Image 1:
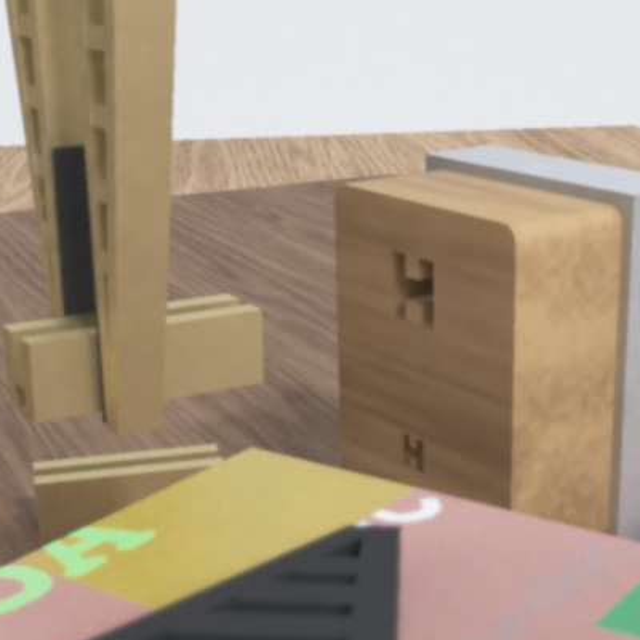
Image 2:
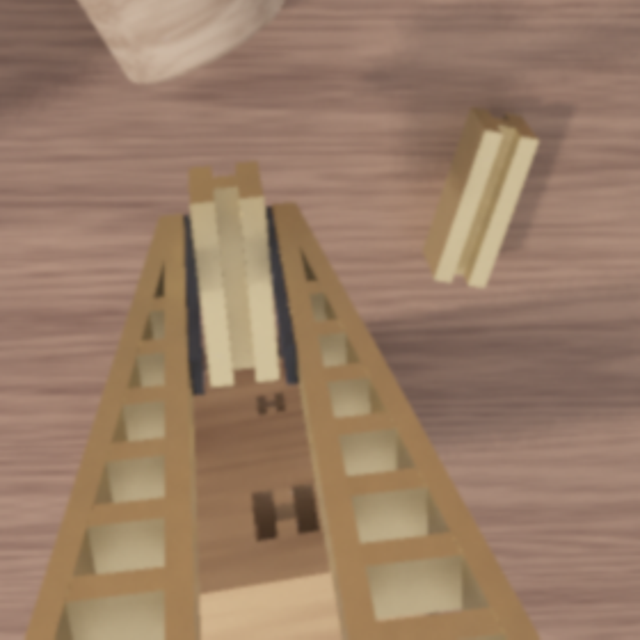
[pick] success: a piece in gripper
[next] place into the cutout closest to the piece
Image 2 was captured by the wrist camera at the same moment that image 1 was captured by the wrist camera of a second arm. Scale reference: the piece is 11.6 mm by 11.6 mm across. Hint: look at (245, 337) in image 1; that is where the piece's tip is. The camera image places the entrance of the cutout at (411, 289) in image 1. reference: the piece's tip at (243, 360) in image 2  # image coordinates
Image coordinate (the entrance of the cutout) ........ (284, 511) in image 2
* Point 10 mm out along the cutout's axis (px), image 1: (364, 299)
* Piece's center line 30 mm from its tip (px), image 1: (61, 366)
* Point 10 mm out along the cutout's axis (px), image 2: (277, 471)
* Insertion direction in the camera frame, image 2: [0.15, 0.90, 0.41]
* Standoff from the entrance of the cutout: 34.7 mm
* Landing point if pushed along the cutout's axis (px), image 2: (270, 507)
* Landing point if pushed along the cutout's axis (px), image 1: (420, 301)
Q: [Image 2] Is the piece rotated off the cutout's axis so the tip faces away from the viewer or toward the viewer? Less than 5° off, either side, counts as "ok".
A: ok
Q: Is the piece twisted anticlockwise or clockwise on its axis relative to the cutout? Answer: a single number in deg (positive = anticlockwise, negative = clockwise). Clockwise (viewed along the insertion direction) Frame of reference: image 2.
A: 0
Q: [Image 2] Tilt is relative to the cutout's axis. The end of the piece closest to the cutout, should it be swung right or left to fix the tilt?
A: It should be swung right.
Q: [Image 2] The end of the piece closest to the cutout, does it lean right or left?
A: It leans left.
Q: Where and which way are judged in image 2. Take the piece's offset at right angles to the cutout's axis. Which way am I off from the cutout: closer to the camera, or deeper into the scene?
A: Deeper into the scene.
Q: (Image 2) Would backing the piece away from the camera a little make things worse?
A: Yes
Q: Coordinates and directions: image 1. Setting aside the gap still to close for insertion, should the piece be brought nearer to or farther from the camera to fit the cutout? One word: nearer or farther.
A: farther
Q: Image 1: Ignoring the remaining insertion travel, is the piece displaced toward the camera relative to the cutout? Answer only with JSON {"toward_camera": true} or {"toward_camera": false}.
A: {"toward_camera": true}
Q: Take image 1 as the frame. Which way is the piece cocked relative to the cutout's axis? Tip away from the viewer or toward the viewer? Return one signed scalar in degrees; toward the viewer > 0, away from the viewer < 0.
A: 3
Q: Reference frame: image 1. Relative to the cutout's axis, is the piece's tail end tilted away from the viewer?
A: Yes
